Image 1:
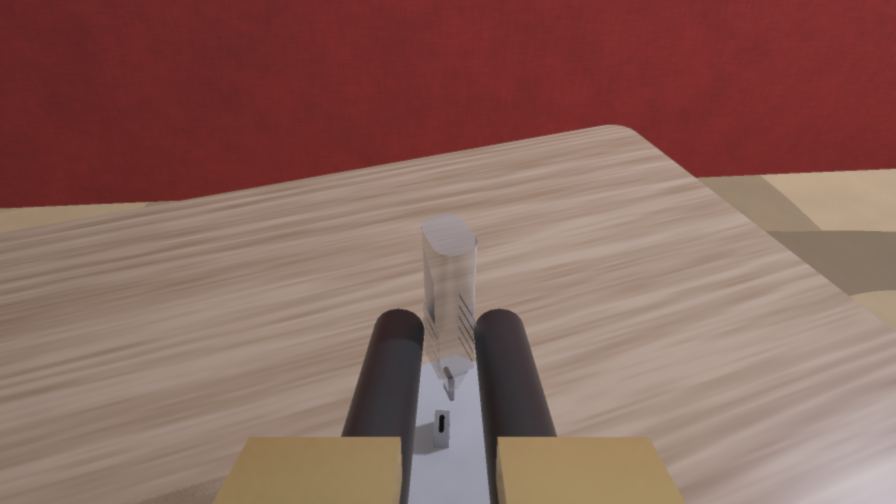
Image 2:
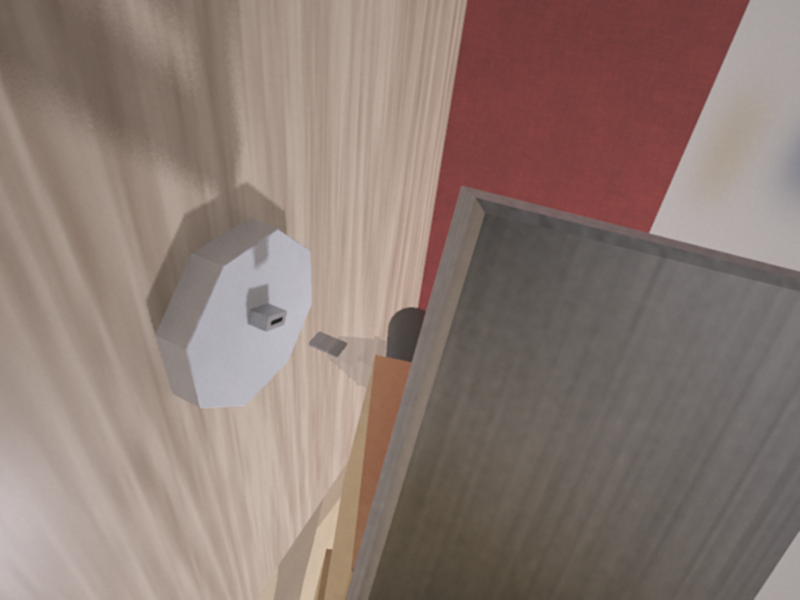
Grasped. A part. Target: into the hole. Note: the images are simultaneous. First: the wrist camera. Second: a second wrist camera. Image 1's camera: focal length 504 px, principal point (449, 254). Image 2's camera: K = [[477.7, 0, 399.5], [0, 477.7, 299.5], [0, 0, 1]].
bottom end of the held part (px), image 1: (448, 393)
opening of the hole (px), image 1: (441, 423)
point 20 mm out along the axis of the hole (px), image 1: (441, 387)
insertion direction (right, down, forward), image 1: [0.00, 0.75, 0.66]
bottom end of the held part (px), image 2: (314, 338)
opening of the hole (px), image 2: (276, 321)
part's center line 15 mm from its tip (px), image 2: (357, 356)
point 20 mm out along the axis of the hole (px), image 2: (334, 345)
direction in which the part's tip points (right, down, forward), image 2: [-0.90, -0.33, 0.28]
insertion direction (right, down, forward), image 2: [-0.90, -0.33, 0.28]
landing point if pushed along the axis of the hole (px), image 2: (282, 324)
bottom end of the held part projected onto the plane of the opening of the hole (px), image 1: (448, 413)

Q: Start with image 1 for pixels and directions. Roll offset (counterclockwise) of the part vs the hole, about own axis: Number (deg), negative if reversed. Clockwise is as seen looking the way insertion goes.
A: 25

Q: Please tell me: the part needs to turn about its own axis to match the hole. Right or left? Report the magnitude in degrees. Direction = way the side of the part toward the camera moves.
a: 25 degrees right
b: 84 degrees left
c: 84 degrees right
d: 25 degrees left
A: d

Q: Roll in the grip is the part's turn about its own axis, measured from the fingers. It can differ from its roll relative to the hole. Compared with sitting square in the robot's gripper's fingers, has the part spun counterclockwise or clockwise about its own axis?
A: counterclockwise

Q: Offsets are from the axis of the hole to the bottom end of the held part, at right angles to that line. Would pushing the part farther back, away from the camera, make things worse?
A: Yes

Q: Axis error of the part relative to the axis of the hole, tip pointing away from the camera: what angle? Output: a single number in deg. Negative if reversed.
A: 0
